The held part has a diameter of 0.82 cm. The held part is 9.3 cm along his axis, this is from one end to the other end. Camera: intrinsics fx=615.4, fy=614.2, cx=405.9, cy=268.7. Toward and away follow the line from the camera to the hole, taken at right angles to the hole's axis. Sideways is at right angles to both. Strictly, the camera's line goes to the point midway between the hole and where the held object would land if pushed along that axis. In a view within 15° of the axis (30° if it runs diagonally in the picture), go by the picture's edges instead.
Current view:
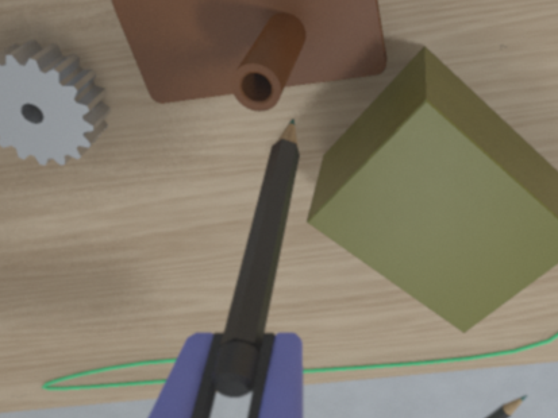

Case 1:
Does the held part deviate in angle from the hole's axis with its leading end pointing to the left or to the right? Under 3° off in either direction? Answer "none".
left
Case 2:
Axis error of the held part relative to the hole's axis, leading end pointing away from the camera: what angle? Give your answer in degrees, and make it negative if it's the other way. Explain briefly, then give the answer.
If it were straight, the held part would be seen about 26° from end-on
It's seen about 34° from end-on
Its tail end leans 34 - 26 = 8° further from the camera, so its leading end points nearer to the camera
Answer: -8
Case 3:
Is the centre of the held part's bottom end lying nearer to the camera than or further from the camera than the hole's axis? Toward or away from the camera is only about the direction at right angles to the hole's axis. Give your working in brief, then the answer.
Leading end at [292, 119], hole at [256, 88]
Gap along the axis ≈ 0.2 mm
Pushed straight in, it lands at [293, 119]
Its miss has a component of 11.4 px further from the camera
Scale that way ≈ 3.11 px/mm
Offset = 11.4 / 3.11 = 3.7 mm
Answer: further
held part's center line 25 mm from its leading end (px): [281, 171]
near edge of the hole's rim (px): [261, 75]
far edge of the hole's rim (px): [250, 100]
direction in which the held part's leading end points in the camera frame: [0.00, -0.73, 0.69]
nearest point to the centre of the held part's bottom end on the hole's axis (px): [256, 88]
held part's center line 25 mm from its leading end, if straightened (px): [277, 159]
